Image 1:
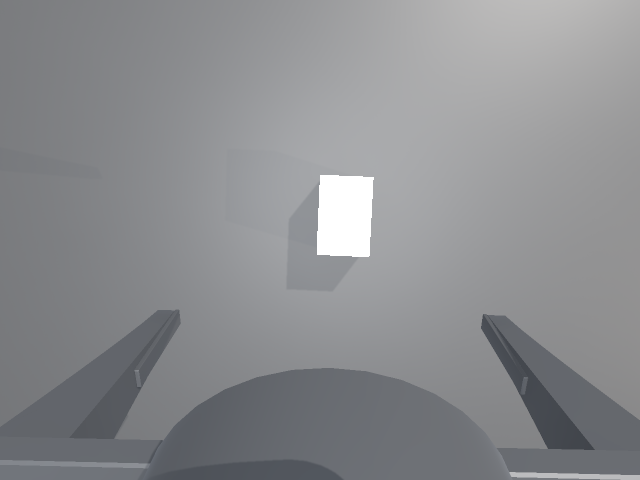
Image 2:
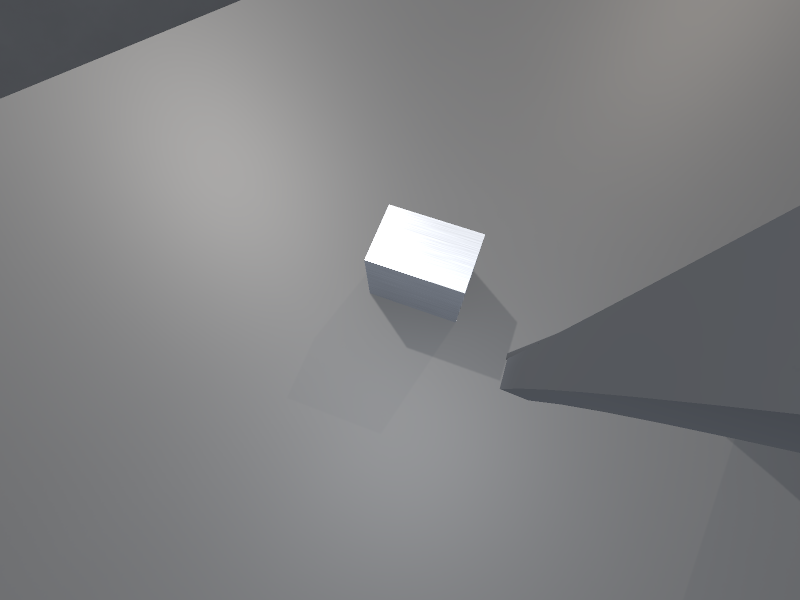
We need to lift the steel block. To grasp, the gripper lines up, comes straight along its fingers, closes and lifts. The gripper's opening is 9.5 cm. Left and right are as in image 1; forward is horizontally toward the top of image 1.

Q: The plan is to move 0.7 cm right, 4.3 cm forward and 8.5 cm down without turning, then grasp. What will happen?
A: It's held firmly, and lifts cleanly.

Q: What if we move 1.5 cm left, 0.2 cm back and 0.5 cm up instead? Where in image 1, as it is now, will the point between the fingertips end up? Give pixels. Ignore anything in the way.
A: (281, 330)

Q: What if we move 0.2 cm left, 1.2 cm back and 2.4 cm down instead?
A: (324, 333)

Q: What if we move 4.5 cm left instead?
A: (187, 317)
